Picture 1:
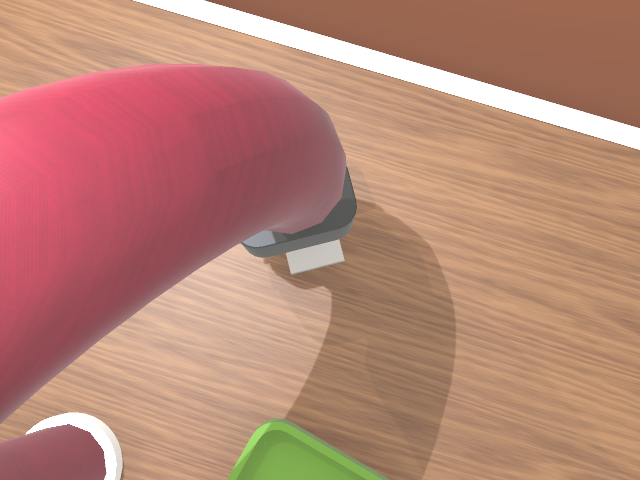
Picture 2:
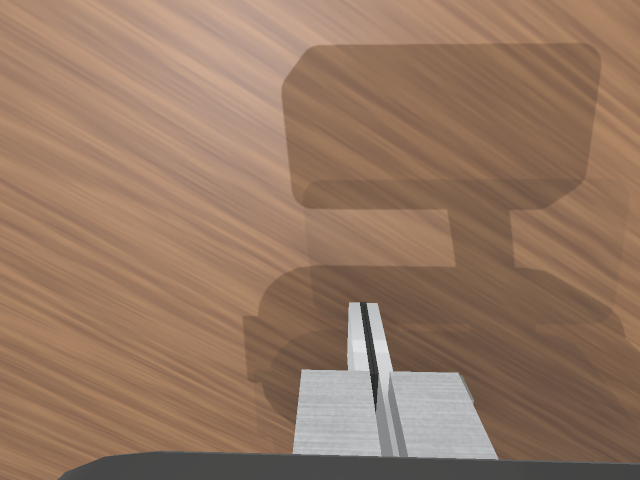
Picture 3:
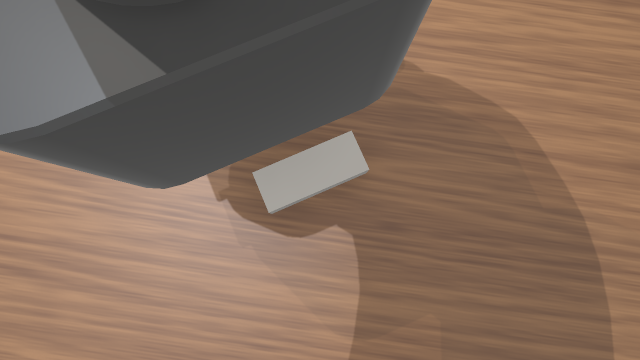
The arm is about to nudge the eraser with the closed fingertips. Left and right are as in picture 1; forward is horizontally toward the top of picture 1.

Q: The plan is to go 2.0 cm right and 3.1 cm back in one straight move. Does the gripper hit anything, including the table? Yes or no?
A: Yes
